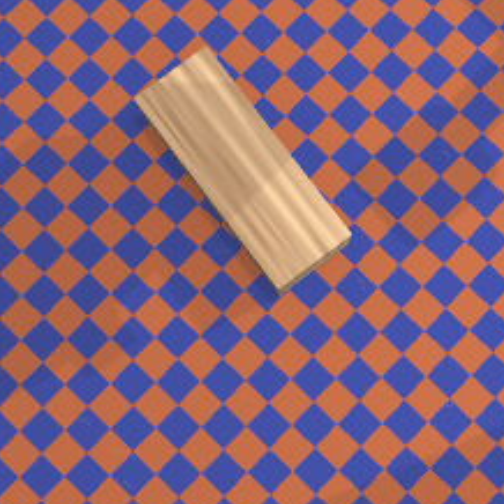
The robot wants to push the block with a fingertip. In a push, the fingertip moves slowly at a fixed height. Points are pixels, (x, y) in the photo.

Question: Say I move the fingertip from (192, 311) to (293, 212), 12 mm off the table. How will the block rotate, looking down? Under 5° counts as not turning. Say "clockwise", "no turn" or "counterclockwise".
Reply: counterclockwise
